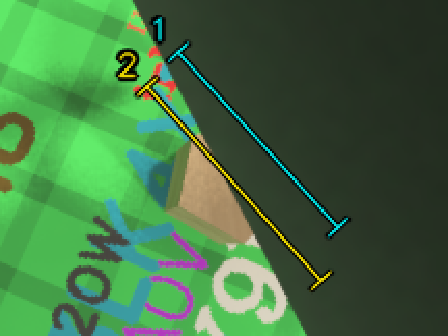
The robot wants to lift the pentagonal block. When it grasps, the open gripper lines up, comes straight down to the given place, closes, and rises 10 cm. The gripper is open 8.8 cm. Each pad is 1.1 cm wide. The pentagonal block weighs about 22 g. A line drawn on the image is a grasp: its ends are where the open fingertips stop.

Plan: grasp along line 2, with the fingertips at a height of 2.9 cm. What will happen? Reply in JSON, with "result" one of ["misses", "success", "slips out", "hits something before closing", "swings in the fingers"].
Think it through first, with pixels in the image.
Open fingertips: (147, 86) and (320, 280)
Way in: clear.
The fingers overlap it by 0.7 cm from their tips.
Width at the pads: 3.6 cm
Once gripped, the pads press on it head-on.
Weight: about 22 g
Center of mass: (223, 186), 0.2 cm horizontally from the middle of where it's gripped
The pads can hold that.
Answer: {"result": "success"}
